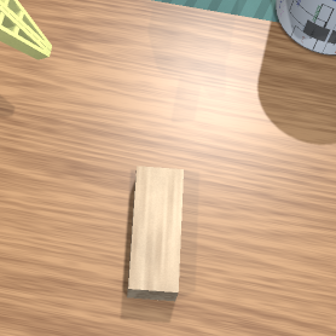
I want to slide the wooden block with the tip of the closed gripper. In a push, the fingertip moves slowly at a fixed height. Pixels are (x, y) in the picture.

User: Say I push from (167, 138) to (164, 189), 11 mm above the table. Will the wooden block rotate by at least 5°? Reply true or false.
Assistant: false
